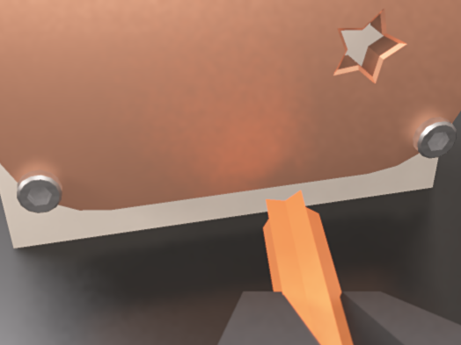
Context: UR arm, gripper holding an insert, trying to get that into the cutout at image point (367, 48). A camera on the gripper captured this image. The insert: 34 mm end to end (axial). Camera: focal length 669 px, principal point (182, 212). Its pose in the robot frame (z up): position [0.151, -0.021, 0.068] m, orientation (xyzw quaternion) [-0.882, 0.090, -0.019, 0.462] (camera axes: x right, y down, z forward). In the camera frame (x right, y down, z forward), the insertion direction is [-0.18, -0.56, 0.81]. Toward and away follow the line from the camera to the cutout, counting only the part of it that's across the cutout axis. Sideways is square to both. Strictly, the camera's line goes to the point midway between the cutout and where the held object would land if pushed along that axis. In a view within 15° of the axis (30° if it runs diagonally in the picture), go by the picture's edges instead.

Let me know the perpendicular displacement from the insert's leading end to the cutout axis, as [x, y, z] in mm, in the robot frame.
[12.5, 0.0, 22.5]
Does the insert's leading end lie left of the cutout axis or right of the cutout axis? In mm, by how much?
23.2 mm left
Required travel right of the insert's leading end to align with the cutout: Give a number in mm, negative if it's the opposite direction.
23.2
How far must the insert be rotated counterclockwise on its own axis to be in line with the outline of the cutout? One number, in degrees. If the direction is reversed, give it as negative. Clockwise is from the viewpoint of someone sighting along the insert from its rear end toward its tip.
3
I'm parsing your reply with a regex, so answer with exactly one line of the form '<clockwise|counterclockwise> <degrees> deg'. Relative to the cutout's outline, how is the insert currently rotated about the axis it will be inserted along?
clockwise 3 deg
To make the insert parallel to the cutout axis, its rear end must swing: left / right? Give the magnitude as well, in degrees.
8° right
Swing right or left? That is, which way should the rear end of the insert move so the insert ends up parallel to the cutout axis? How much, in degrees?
8° right
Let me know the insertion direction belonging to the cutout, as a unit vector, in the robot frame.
[0.00, 1.00, 0.00]
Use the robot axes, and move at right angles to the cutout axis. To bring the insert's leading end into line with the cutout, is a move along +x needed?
yes
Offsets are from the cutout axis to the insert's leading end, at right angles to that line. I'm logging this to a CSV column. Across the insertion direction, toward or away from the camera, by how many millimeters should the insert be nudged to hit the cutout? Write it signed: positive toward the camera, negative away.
11.1
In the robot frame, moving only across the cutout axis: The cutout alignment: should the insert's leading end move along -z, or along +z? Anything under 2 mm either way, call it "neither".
+z
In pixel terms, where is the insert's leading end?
(288, 213)
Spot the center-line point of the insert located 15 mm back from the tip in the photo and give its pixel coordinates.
(303, 278)
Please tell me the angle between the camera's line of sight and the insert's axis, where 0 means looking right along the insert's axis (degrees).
36
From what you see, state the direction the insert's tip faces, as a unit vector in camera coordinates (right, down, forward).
[0.00, -0.58, 0.82]
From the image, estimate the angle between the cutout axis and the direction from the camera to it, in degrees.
32
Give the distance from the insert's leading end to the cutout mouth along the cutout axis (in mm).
5.9
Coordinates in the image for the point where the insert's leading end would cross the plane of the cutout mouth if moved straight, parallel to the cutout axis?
(277, 193)
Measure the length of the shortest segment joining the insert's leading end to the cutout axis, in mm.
25.7
